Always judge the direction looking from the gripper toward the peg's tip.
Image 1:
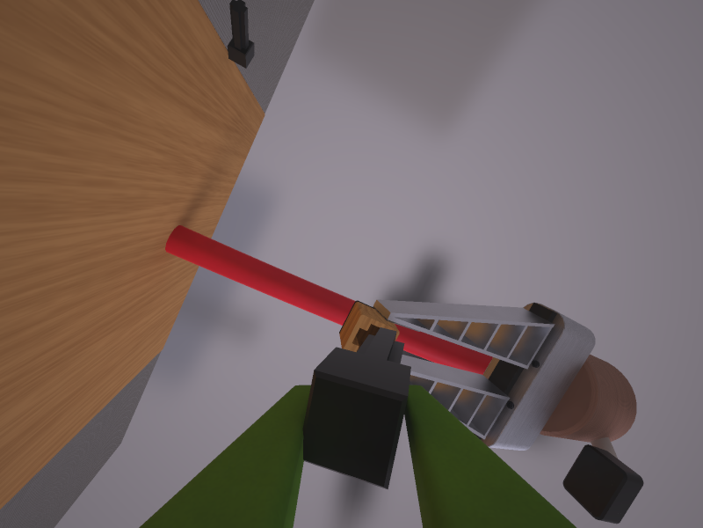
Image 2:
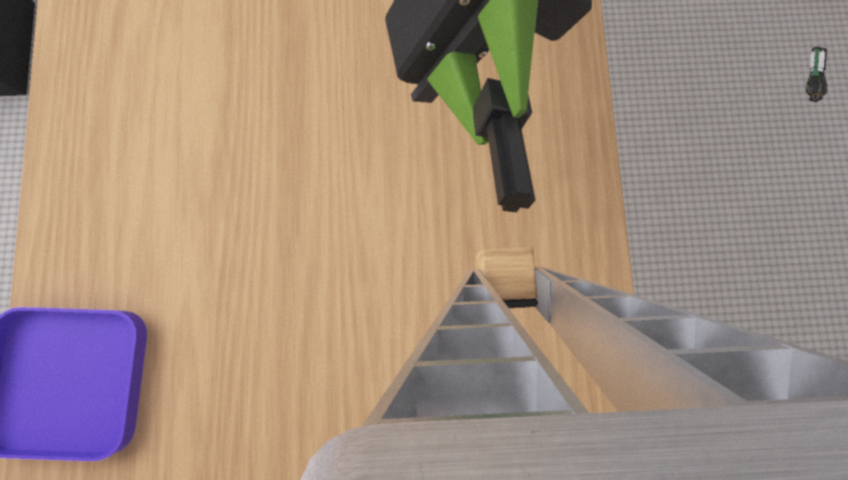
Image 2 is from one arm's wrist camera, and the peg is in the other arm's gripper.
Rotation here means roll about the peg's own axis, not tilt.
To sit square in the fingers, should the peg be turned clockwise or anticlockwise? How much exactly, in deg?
11 degrees anticlockwise
